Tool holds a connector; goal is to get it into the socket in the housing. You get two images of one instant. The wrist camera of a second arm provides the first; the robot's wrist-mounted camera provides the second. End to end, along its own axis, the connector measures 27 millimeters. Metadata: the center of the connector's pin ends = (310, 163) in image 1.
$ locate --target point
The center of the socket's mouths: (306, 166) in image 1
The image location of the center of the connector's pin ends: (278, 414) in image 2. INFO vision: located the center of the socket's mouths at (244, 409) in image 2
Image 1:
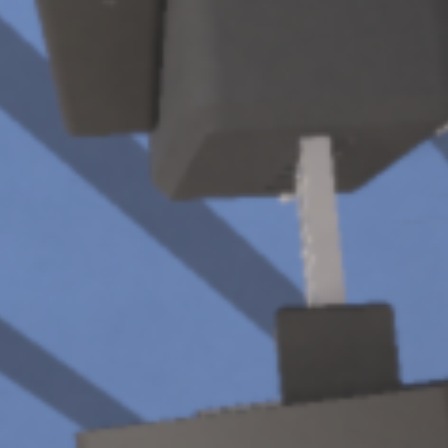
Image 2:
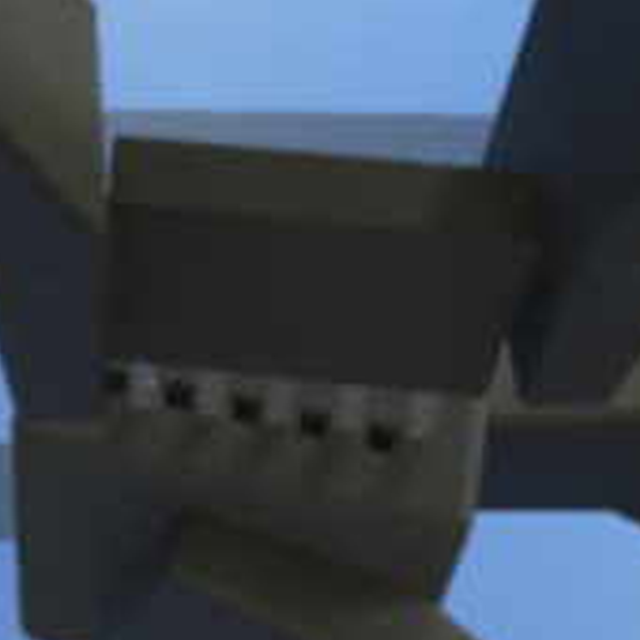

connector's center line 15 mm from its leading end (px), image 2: (300, 295)
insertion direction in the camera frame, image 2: [0.03, 0.60, 0.80]
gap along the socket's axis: 0 mm
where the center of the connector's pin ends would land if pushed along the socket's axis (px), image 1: (310, 161)

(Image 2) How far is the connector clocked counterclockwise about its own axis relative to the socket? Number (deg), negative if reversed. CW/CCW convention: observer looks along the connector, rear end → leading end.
7

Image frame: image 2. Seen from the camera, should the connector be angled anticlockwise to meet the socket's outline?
No
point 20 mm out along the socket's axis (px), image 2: (270, 245)

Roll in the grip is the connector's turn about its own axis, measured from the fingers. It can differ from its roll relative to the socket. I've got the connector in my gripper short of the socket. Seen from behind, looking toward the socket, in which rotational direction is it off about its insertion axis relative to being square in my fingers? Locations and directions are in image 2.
Clockwise

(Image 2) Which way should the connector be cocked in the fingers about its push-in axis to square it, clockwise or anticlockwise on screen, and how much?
anticlockwise, 8°

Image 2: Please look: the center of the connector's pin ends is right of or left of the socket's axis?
right

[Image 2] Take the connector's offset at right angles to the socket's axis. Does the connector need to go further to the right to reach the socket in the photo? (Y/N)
N
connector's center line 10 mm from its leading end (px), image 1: (327, 332)
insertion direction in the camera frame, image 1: [-0.04, -0.96, 0.29]
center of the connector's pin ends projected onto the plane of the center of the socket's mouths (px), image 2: (278, 415)
